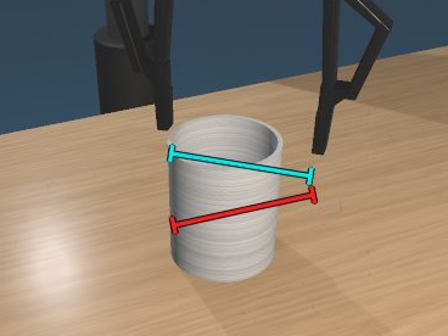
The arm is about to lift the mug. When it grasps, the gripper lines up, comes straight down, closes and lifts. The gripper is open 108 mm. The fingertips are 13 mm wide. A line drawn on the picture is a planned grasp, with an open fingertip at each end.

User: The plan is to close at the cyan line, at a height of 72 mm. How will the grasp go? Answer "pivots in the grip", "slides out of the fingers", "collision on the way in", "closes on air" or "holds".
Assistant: holds
